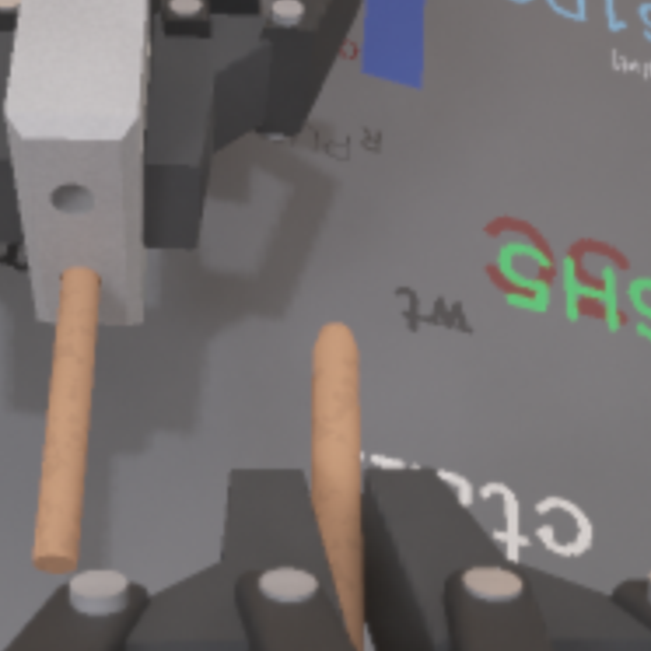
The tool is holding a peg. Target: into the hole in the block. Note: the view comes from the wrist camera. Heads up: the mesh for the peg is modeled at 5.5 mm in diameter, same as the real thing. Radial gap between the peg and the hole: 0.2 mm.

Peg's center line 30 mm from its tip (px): (336, 543)
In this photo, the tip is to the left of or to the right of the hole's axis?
Right
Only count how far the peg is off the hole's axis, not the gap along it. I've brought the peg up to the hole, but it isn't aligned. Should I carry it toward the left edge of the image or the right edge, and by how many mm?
The left edge, 33.5 mm
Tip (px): (335, 333)
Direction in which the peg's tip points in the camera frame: [0.07, -0.81, 0.59]
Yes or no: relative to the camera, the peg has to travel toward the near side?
Yes
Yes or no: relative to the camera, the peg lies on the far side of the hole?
Yes
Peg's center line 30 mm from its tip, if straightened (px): (345, 557)
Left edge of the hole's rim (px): (50, 199)
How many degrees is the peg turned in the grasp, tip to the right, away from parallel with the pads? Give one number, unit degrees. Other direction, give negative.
5
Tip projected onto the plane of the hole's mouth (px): (329, 216)
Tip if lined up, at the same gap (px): (61, 317)
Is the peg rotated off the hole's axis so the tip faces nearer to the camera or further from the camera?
Further
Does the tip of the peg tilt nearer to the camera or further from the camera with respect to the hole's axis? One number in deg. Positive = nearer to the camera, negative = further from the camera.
-6
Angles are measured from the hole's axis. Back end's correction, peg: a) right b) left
a
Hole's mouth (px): (73, 199)
